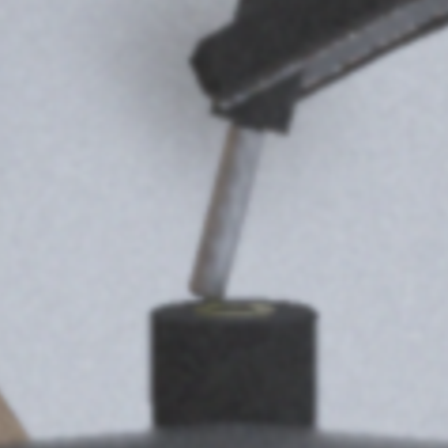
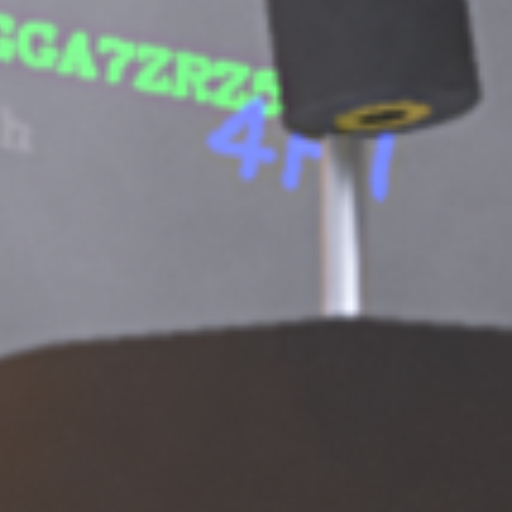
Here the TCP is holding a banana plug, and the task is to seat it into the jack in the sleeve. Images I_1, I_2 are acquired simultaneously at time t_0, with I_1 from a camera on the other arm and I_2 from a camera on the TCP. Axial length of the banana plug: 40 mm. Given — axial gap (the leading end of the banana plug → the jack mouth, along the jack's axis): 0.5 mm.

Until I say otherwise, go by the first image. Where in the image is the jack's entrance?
[233, 309]
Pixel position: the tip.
[204, 298]
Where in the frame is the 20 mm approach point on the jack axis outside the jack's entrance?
[232, 103]
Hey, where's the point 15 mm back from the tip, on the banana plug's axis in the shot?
[241, 154]
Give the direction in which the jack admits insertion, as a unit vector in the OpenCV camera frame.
[0.01, 0.97, 0.22]
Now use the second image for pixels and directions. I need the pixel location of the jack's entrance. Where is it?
[382, 116]
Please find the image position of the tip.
[343, 137]
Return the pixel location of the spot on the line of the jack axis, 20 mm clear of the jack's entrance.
[415, 348]
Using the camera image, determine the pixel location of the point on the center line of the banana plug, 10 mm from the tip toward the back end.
[344, 243]
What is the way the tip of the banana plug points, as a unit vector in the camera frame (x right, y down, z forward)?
[-0.01, -0.93, 0.37]
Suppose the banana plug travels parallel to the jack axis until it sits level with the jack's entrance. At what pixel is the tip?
[342, 131]
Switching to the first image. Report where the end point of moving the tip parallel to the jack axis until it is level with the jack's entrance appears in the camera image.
[204, 303]
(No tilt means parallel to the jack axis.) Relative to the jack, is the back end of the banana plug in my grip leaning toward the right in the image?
Yes
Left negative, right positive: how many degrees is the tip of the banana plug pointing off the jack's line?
-15°
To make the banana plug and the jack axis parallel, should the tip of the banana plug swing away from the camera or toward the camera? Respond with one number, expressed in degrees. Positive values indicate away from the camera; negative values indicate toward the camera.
+5
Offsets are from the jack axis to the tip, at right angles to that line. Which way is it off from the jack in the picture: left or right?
Left
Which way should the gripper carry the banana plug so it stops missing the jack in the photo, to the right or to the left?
It should carry it to the right.
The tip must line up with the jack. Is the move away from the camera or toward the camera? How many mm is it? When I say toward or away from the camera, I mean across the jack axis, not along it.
4.0 mm toward
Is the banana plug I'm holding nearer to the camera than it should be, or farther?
It's farther than it should be.
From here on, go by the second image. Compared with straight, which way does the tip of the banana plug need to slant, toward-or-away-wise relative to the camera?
Toward the camera
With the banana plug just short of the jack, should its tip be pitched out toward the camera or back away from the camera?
Out toward the camera
